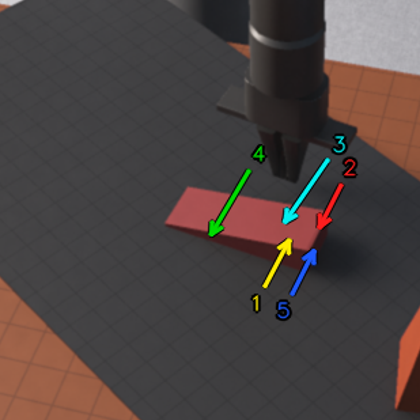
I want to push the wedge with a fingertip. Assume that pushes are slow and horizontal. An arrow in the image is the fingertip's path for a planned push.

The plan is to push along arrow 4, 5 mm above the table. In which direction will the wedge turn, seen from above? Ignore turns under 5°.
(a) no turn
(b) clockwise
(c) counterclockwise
c
